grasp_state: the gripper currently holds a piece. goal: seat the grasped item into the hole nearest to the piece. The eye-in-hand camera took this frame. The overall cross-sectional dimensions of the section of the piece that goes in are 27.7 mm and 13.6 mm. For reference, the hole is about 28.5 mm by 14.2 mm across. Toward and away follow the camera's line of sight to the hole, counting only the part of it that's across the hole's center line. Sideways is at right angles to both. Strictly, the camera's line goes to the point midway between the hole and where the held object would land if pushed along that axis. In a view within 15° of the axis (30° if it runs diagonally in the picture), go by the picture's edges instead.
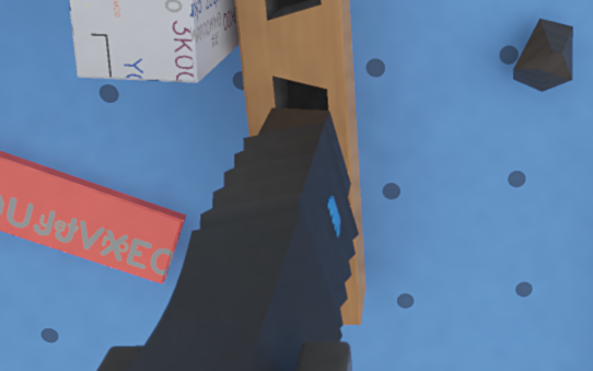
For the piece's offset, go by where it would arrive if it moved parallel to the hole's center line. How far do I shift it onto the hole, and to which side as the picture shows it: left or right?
5 mm to the left
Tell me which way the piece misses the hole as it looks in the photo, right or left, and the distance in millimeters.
Right, 5 millimeters
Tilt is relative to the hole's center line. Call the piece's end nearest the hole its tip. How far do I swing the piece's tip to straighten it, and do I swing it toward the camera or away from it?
5°, away from the camera
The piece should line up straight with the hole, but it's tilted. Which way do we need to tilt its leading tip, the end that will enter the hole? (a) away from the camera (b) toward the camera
a
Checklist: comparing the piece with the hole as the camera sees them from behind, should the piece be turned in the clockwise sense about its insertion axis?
Yes
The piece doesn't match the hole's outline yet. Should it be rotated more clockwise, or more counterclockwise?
It should be rotated more clockwise.
